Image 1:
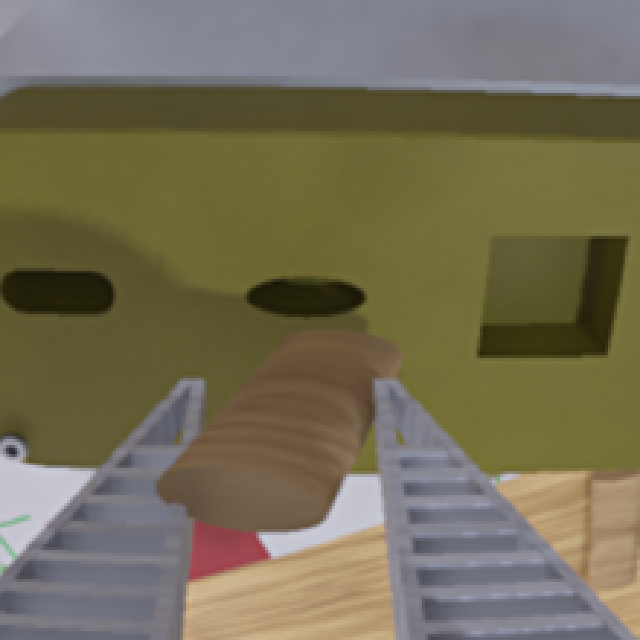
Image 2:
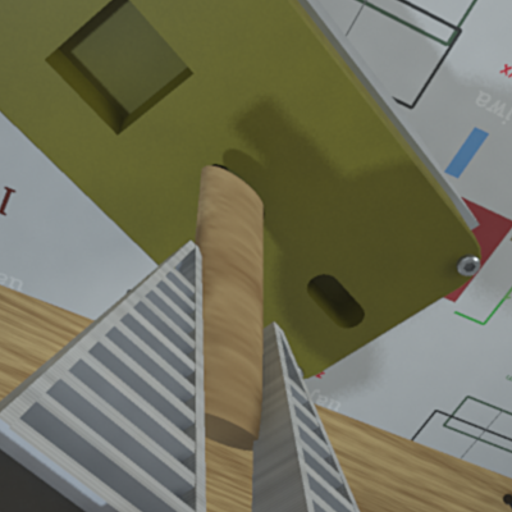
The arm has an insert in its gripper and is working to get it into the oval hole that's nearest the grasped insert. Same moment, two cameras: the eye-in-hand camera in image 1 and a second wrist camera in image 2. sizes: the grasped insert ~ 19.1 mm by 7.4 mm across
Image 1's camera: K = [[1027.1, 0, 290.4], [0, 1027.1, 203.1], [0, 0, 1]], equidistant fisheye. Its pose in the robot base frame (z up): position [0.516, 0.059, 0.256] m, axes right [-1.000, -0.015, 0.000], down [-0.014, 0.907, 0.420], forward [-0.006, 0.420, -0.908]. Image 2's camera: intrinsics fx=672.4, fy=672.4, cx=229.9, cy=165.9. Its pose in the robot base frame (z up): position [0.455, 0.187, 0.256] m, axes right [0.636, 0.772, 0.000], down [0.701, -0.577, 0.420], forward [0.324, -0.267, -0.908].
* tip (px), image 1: [341, 351]
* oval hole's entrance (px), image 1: [306, 297]
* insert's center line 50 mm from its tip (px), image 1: [249, 487]
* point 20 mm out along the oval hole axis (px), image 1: [307, 367]
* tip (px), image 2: [233, 190]
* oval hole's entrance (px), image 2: [236, 193]
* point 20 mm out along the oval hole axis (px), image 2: [237, 237]
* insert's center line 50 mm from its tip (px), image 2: [222, 411]
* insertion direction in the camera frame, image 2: [0.00, -0.42, 0.91]
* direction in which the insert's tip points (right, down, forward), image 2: [0.04, -0.71, 0.70]
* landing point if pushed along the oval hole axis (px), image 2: [233, 169]
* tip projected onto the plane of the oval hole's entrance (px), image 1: [339, 315]

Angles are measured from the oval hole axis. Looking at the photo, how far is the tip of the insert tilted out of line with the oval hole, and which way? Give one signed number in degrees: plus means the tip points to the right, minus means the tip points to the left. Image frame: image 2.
2°

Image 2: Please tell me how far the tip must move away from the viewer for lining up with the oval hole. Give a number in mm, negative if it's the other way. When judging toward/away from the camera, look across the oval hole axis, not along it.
6.3

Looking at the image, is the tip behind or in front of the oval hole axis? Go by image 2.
in front

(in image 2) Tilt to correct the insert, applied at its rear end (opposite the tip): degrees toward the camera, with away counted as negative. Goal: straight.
21°

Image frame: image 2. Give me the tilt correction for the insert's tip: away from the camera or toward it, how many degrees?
Away from the camera, 21°

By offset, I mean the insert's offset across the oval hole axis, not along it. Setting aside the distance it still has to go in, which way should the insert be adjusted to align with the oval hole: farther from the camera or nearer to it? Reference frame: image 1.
Nearer

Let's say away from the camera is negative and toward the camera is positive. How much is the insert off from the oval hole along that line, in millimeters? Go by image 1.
-3.7 mm

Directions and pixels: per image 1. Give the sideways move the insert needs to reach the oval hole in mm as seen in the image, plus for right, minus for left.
-5.1 mm

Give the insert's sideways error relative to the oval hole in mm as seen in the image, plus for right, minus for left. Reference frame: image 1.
+5.1 mm
